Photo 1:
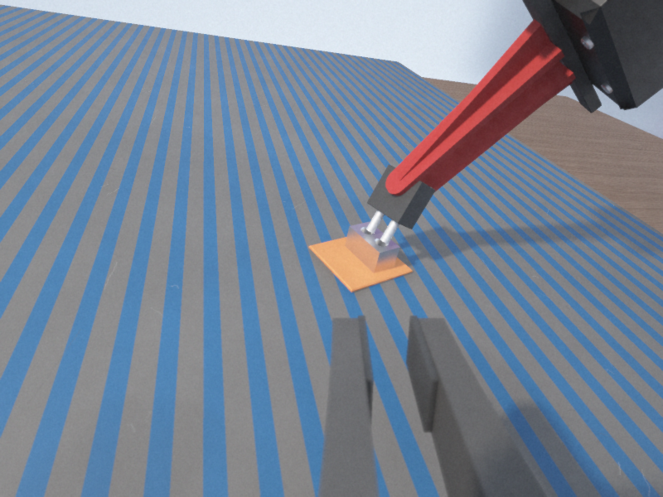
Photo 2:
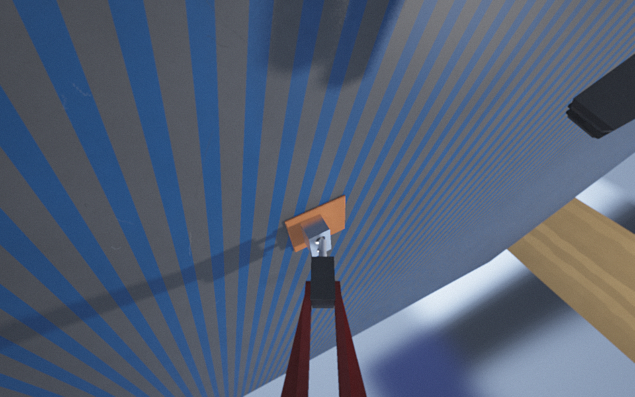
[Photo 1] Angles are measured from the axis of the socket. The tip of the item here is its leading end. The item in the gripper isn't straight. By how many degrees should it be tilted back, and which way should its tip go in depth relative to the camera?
23°, tip away from the camera

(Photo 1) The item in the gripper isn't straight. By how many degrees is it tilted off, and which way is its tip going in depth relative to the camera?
23°, tip toward the camera

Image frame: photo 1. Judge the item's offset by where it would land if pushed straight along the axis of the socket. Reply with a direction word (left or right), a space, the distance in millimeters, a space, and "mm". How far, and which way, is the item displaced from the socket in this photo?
right 1.3 mm

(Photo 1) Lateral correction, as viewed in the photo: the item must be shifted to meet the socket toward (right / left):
Left

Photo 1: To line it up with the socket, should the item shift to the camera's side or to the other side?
the other side

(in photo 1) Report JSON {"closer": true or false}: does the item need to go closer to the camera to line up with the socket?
{"closer": false}

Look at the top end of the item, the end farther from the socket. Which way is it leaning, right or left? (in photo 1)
Right

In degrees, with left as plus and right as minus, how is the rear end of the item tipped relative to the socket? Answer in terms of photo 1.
-15°
